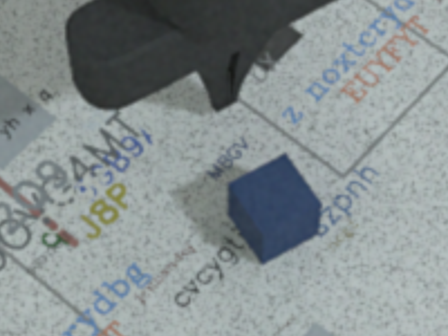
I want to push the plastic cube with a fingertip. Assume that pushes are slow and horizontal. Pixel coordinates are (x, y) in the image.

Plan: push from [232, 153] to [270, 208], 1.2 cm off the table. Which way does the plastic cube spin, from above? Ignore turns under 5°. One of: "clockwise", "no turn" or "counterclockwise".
no turn
